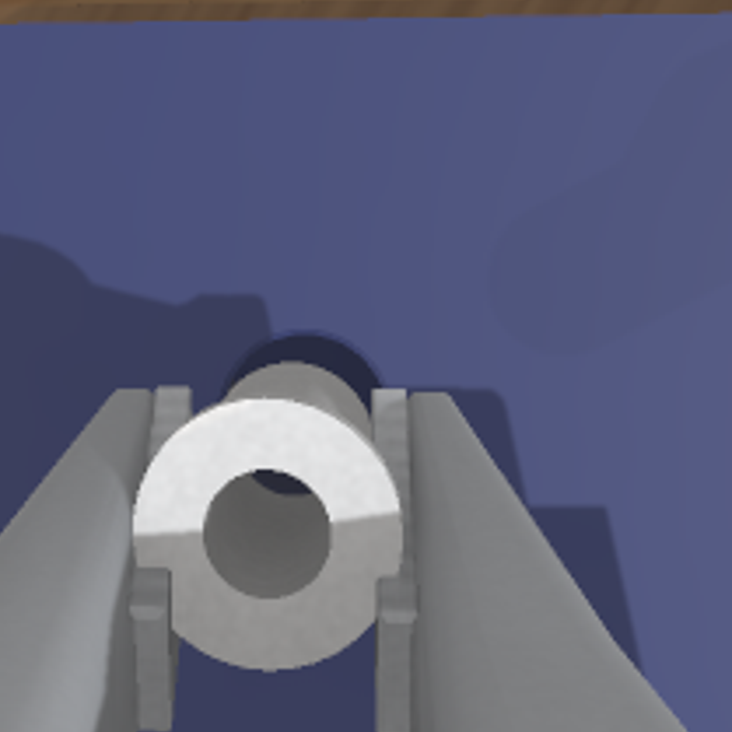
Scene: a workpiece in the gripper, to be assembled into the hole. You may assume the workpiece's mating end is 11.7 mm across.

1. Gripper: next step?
Move the workpiece 0.7 mm right. Then push it straight in.

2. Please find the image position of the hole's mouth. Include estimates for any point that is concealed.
[305, 417]

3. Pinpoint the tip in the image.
[292, 443]

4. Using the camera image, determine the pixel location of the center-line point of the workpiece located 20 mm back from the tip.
[276, 499]

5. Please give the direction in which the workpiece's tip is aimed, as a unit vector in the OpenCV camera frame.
[0.10, 0.02, 0.99]

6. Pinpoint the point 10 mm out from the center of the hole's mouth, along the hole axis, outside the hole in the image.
[303, 435]

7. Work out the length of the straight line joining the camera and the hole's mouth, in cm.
17.4 cm

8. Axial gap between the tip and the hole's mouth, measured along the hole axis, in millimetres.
Can't tell exactly from nearly end-on: roughly 2 to 21 mm. A look from the side would settle it.

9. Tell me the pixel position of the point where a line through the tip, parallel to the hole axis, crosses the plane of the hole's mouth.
[295, 419]

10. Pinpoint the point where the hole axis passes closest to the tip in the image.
[302, 442]

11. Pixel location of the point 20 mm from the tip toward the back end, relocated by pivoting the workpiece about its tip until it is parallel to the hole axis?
[286, 489]
